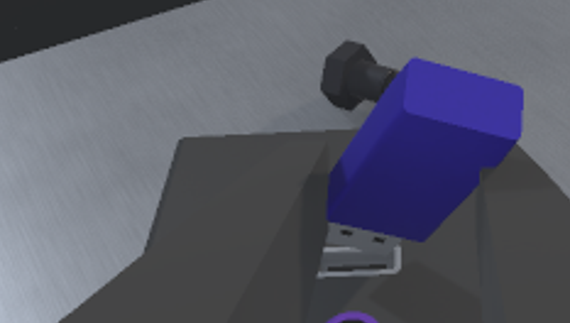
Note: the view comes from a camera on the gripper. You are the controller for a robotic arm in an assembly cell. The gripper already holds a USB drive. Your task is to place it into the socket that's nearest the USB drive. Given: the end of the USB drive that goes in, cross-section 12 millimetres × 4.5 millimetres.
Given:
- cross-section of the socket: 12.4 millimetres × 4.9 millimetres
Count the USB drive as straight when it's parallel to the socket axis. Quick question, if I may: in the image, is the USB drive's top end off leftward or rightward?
It is off 19° rightward.

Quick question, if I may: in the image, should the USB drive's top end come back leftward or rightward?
It should come back 19° leftward.

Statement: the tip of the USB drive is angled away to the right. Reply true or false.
false

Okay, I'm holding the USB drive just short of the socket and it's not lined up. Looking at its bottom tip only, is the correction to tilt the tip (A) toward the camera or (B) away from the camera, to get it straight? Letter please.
A

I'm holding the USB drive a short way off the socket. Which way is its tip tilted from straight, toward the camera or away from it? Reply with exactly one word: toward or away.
away

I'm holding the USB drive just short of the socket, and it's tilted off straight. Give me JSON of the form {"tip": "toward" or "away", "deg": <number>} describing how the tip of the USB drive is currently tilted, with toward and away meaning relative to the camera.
{"tip": "away", "deg": 31}
